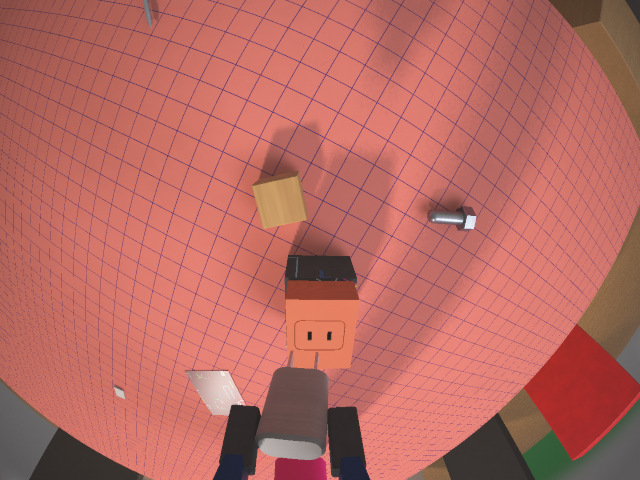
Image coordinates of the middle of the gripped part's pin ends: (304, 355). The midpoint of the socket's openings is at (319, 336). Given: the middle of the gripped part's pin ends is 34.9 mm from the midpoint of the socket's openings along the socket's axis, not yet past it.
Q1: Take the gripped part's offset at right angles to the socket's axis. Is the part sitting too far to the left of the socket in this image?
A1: Yes

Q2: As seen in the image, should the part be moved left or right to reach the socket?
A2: Right

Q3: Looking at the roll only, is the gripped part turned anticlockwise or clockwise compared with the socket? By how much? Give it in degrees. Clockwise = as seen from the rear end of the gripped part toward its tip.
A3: 1° anticlockwise

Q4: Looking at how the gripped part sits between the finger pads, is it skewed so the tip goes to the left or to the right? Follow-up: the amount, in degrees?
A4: 5° right

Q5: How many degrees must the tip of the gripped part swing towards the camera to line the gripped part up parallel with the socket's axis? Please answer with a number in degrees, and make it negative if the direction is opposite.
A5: 6

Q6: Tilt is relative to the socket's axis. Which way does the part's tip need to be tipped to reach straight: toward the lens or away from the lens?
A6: Toward the lens, by 6°.

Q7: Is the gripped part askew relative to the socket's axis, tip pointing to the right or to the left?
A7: Right

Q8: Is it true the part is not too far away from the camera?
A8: Yes

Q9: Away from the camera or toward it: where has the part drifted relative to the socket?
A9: Toward it

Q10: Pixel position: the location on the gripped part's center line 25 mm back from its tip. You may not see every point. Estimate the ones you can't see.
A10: (299, 389)

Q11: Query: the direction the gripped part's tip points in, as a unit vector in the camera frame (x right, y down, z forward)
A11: [0.04, -0.23, 0.97]

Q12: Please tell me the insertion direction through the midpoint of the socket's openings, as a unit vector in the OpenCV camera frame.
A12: [-0.05, -0.33, 0.94]

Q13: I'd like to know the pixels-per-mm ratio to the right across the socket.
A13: 1.6

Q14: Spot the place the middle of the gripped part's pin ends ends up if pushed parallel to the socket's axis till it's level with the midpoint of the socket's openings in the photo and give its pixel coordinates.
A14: (304, 316)
